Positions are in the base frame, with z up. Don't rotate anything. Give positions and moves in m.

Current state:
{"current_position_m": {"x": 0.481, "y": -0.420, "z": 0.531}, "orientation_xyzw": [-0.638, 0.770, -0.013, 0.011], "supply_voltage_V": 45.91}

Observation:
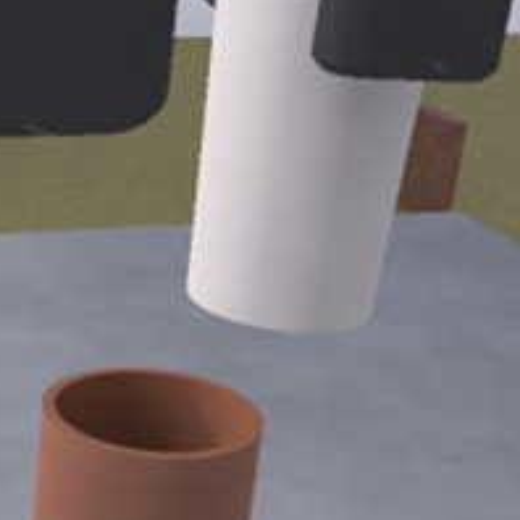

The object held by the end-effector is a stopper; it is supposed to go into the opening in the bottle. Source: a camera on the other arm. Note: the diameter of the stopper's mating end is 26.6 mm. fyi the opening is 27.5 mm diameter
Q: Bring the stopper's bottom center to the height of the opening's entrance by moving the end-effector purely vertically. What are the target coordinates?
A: {"x": 0.481, "y": -0.420, "z": 0.515}
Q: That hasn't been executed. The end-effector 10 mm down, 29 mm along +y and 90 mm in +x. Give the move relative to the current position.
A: {"x": 0.090, "y": 0.029, "z": -0.010}
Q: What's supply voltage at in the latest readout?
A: 45.91 V
